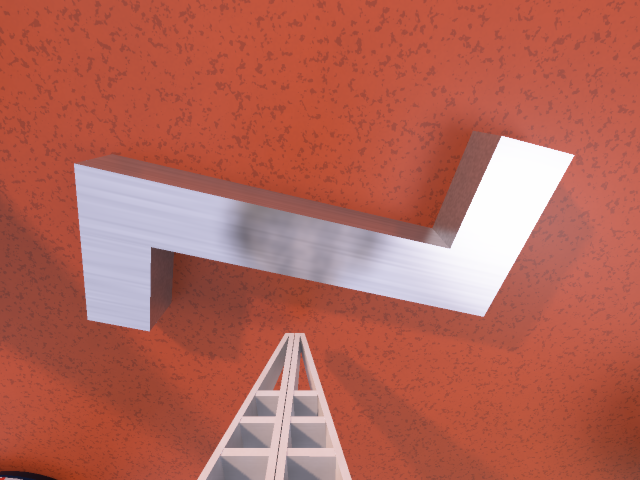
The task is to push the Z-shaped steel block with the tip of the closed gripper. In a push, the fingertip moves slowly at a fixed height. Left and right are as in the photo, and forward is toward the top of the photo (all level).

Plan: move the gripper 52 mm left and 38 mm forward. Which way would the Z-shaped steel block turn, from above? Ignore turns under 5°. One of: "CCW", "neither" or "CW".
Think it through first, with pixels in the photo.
The push goes from [295, 341] to [108, 234].
In the photo, it goes mostly left.
The center of mass is at [301, 237].
The push's line passes below the center of mass.
Pushing left, below the center of mass, turns it clockwise.
Answer: CW
